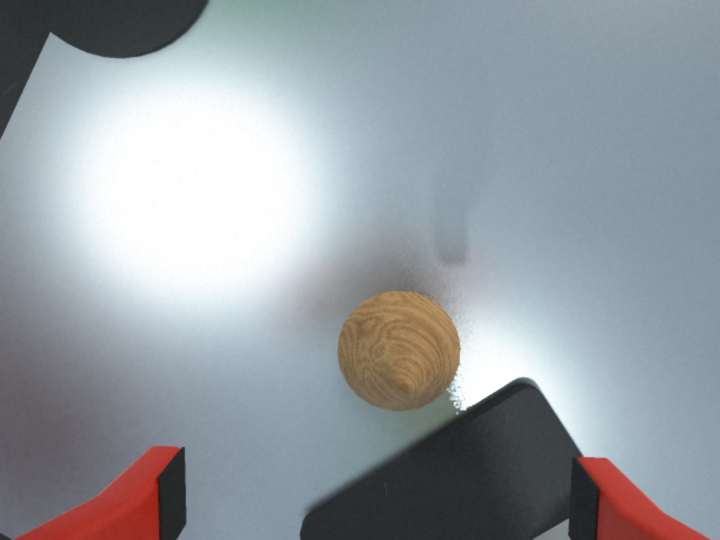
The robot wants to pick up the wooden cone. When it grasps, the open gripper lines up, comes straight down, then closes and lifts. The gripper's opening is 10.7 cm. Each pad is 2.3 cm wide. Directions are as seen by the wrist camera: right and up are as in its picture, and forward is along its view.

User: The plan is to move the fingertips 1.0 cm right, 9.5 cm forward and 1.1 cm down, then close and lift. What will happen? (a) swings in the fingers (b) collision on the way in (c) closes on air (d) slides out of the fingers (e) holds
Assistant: c
